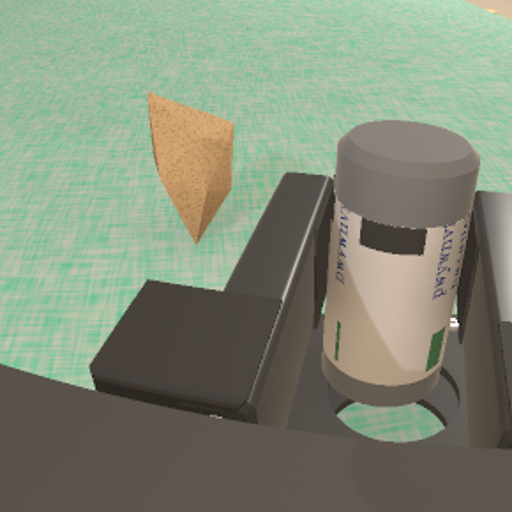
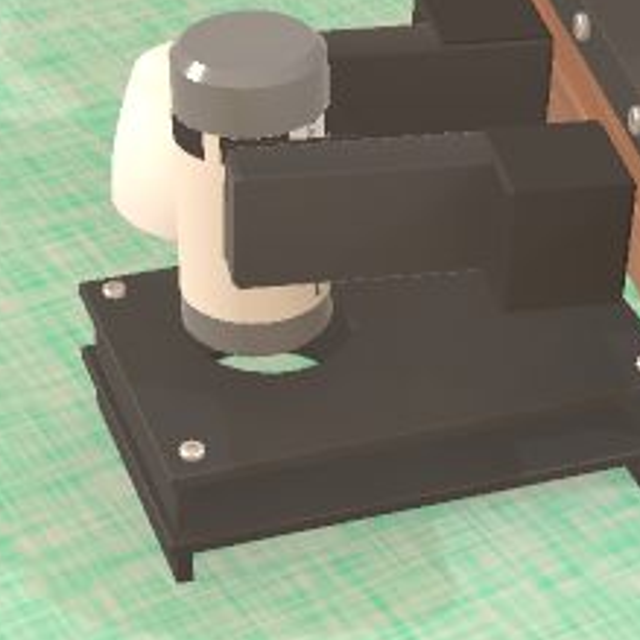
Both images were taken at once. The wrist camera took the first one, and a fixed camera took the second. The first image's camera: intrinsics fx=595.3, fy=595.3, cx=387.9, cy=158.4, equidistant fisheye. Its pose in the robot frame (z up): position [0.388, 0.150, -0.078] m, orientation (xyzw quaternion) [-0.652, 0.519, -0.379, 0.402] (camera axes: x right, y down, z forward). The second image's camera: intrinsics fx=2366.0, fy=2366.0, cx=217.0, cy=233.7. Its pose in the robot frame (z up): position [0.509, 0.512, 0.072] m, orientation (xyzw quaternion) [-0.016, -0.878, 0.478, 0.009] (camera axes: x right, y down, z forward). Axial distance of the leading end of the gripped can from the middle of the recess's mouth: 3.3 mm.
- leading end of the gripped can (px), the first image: (380, 372)
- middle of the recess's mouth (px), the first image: (394, 392)
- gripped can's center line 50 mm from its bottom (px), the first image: (406, 173)
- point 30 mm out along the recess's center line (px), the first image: (406, 288)
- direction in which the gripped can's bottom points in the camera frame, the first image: [-0.11, 0.93, 0.36]
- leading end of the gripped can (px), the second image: (256, 321)
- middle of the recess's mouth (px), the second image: (268, 323)
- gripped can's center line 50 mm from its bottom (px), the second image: (248, 76)
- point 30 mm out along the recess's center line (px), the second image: (270, 183)
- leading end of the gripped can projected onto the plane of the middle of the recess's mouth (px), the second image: (256, 336)
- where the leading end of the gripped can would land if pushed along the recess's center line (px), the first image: (379, 382)

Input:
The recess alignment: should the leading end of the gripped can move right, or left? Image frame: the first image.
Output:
right

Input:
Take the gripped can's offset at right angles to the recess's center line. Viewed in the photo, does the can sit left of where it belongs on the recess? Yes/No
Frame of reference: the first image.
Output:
Yes

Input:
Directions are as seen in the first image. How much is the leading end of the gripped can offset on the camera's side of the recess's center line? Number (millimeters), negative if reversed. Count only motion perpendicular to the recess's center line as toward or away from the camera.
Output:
-2.8

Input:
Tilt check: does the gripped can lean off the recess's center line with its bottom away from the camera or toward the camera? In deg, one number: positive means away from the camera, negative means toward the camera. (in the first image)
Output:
-2

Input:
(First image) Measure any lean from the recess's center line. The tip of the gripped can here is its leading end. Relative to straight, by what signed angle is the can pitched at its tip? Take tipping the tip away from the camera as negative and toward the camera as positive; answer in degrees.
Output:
+2°

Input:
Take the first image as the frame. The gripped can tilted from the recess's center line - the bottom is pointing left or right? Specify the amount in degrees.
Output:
left, 2°

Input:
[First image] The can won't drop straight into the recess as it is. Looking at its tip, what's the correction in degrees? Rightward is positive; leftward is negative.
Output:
+2°

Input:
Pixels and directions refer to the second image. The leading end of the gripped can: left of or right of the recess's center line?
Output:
left

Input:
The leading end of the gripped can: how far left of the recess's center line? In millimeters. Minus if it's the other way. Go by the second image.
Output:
2.1
